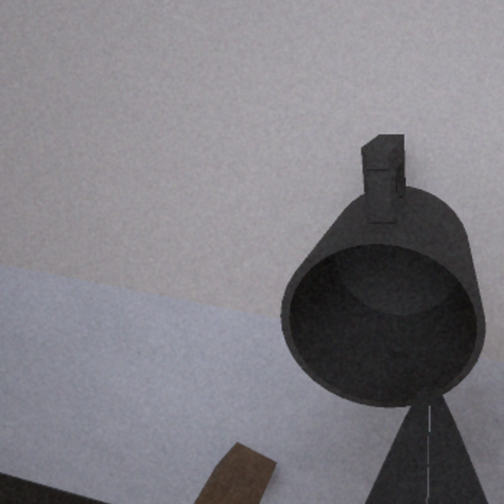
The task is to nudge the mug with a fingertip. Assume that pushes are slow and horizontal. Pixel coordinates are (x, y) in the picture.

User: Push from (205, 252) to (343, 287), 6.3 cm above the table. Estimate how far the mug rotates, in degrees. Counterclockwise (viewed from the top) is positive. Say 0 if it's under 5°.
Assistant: 0
